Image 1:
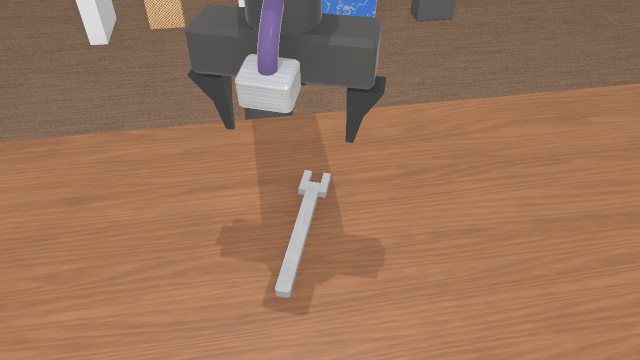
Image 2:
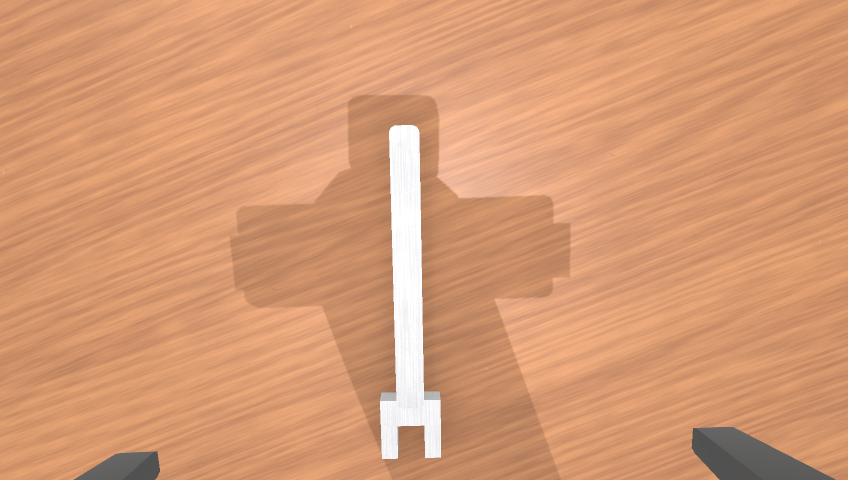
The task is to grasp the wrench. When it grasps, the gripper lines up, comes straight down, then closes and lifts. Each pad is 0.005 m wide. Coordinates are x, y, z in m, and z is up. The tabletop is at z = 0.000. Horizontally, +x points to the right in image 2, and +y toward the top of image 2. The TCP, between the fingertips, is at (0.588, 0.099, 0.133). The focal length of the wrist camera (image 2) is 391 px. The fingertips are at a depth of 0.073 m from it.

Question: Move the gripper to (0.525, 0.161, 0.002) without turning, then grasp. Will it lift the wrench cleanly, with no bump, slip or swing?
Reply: No

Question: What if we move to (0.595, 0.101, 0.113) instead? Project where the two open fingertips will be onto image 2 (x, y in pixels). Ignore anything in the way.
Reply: (240, 391) and (660, 374)
